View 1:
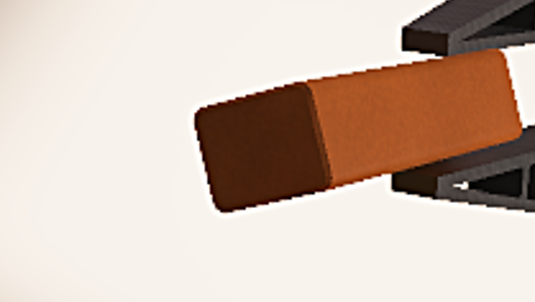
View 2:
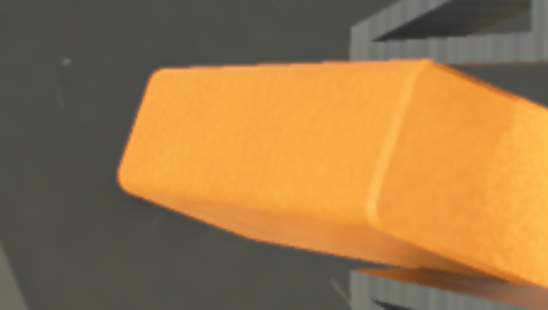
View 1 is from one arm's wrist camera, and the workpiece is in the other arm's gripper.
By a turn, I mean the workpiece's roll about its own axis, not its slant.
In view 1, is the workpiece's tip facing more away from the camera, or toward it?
Toward

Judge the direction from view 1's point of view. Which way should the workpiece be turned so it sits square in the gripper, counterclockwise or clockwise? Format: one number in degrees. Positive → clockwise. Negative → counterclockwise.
20.4
